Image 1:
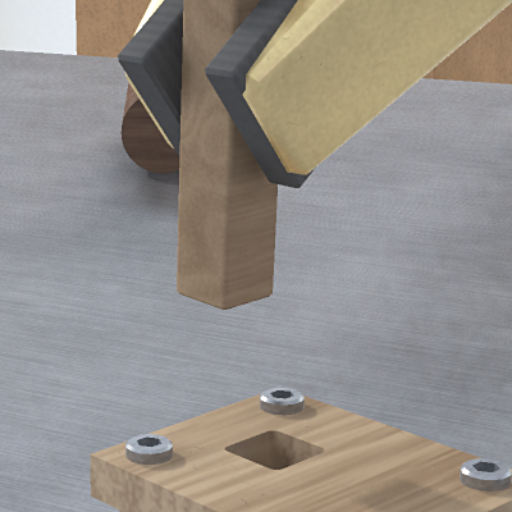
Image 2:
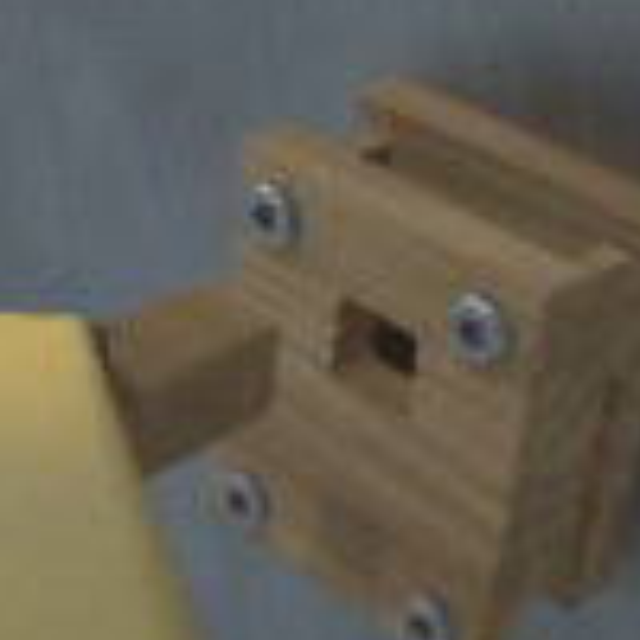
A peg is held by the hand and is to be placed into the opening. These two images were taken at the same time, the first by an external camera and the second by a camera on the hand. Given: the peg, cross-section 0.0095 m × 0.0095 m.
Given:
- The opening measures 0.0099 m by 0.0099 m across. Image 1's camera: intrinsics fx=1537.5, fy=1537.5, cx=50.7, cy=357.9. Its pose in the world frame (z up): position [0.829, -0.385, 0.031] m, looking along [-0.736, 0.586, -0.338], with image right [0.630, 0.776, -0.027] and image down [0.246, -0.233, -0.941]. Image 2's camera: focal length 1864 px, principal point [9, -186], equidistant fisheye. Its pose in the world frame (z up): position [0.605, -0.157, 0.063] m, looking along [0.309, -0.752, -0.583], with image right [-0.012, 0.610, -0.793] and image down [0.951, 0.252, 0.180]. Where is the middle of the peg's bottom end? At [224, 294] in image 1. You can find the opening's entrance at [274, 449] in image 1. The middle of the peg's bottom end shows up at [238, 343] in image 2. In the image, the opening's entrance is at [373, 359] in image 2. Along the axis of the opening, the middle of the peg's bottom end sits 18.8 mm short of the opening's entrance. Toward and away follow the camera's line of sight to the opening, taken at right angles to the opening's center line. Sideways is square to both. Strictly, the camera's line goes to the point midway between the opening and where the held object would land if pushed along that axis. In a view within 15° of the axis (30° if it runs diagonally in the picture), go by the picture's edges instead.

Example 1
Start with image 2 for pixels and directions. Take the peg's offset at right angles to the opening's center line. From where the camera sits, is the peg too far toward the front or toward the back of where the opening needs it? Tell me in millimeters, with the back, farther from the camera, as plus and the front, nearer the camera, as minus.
-8 mm

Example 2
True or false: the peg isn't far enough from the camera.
True

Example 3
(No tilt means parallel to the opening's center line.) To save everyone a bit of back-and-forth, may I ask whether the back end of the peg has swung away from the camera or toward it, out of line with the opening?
Away
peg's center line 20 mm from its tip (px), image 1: [229, 146]
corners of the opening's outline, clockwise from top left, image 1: [220, 448], [273, 429], [328, 450], [276, 471]
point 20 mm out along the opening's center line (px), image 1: [278, 304]
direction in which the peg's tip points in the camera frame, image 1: [0.01, 0.93, 0.37]
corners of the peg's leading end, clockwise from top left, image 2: [201, 271], [282, 321], [275, 415], [197, 364]
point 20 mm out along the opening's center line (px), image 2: [213, 443]
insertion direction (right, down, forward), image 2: [0.79, -0.18, 0.58]
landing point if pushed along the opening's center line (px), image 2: [391, 267]
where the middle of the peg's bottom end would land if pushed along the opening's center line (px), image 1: [222, 426]

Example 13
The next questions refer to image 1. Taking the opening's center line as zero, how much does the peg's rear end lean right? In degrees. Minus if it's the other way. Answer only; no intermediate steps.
1

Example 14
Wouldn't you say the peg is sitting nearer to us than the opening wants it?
No
